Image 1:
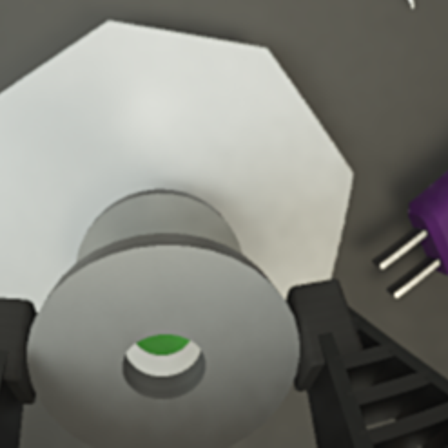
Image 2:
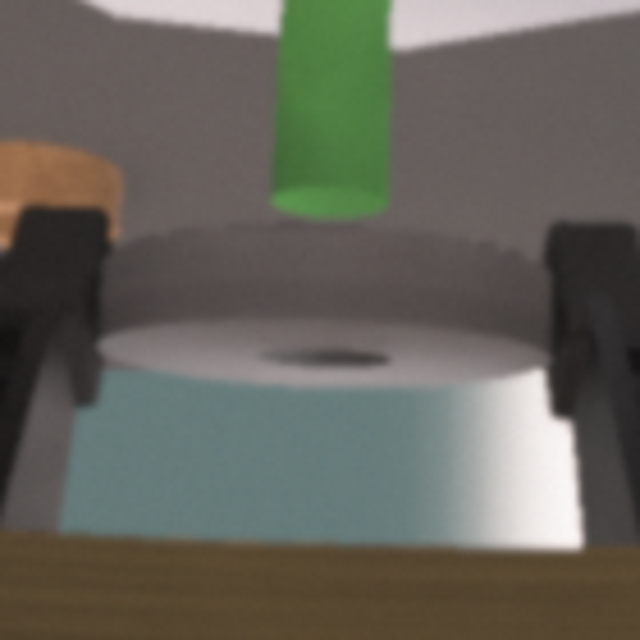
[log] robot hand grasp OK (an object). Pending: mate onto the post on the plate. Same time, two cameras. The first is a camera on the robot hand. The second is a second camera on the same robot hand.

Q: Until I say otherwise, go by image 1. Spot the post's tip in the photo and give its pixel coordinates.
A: (162, 331)

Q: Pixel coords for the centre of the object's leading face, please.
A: (163, 345)

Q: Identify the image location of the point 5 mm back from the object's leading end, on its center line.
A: (163, 359)

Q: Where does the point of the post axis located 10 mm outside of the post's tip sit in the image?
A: (163, 355)

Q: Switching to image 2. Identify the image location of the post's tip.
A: (329, 202)

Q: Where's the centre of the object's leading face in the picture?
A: (327, 276)

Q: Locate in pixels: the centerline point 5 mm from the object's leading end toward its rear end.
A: (325, 326)

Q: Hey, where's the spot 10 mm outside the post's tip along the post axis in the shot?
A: (326, 303)

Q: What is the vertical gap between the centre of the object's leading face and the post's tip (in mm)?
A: 7 mm

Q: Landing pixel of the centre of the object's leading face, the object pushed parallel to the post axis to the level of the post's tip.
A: (329, 204)

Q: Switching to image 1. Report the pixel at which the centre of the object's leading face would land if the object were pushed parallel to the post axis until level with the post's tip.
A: (162, 328)
